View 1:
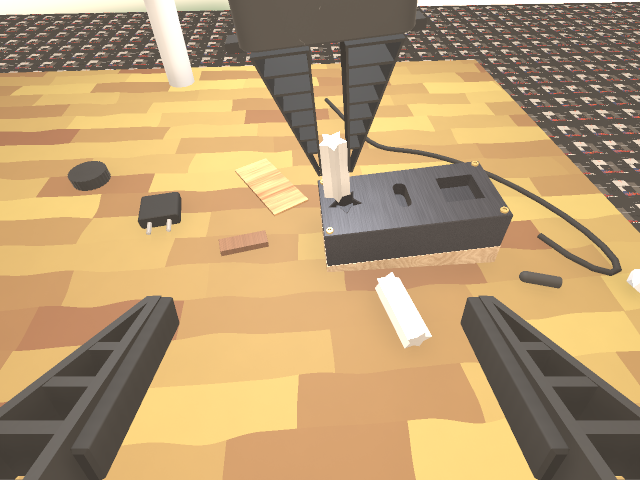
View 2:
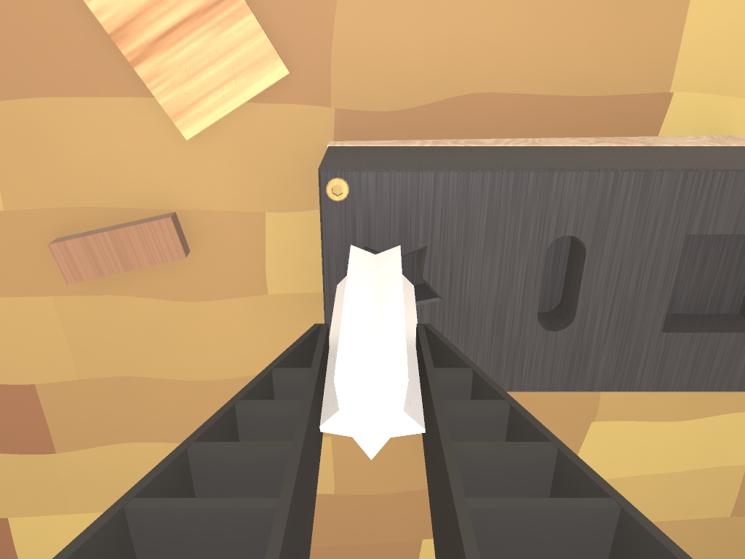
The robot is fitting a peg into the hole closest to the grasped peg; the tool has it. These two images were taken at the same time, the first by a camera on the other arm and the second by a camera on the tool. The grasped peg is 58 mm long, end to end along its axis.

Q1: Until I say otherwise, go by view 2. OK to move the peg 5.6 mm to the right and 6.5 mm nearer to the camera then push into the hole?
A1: No. That move goes the wrong way. Swing the peg's tail end 6° nearer to the camera, pivoting on its tip. Move the peg 5.6 mm to the right and 6.5 mm further from the camera. Then slide it straight in.
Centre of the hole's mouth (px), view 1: (344, 201)
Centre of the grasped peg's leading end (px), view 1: (337, 192)
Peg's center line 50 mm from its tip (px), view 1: (333, 148)
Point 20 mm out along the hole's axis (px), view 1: (343, 184)
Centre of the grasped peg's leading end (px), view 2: (375, 274)
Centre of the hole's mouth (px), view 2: (394, 285)
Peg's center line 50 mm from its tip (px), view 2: (372, 390)
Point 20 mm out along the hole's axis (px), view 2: (397, 315)
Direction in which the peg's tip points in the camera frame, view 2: [0.02, -0.50, 0.87]
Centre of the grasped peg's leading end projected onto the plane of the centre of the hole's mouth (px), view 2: (375, 267)
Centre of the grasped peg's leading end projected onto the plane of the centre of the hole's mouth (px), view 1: (337, 197)
